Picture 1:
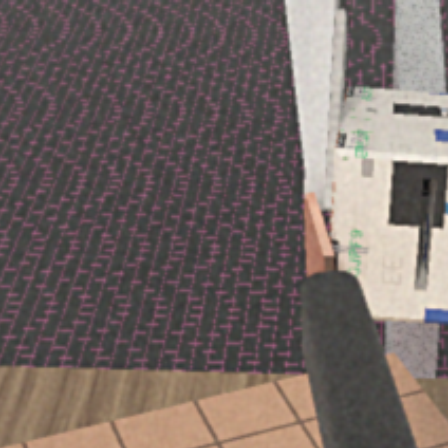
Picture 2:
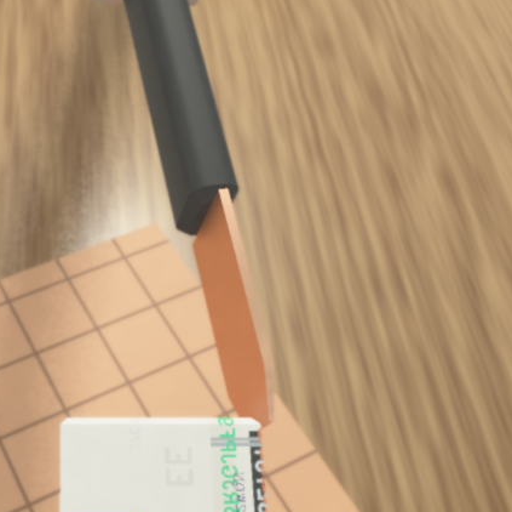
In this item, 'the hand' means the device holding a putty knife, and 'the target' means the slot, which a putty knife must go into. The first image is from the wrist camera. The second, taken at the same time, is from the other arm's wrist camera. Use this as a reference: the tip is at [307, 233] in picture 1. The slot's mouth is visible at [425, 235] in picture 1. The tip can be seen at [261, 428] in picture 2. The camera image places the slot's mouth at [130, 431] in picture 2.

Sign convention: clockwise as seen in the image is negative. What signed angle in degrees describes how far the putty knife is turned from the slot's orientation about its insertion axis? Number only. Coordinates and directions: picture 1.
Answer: 4

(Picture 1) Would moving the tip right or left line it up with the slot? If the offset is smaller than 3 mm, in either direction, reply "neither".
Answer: right

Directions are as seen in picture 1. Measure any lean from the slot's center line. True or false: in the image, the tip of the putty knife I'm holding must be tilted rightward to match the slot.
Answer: True

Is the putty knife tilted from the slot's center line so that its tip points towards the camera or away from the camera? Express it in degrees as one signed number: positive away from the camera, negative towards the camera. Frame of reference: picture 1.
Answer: -3

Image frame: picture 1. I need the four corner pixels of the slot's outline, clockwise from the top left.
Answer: [423, 178], [436, 179], [426, 291], [413, 290]

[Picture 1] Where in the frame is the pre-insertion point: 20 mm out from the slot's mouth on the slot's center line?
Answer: [427, 268]

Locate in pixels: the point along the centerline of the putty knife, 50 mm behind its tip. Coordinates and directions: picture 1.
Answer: [338, 345]

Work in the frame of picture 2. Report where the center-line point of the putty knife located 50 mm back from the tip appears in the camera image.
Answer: [195, 167]

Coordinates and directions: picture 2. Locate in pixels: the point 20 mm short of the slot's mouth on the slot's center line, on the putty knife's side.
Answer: [127, 313]

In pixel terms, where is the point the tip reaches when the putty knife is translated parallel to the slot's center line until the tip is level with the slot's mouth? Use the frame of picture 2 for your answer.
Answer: [261, 431]

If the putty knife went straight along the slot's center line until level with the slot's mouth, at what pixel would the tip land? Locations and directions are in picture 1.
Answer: [307, 232]

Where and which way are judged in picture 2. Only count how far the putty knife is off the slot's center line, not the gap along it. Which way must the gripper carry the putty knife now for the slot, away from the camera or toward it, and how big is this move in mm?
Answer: Toward the camera, 4.5 mm.

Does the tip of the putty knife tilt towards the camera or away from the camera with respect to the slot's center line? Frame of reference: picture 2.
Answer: towards

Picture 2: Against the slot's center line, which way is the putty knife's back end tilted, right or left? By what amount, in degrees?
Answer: left, 9°

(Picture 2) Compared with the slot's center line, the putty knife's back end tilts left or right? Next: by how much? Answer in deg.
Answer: left, 9°
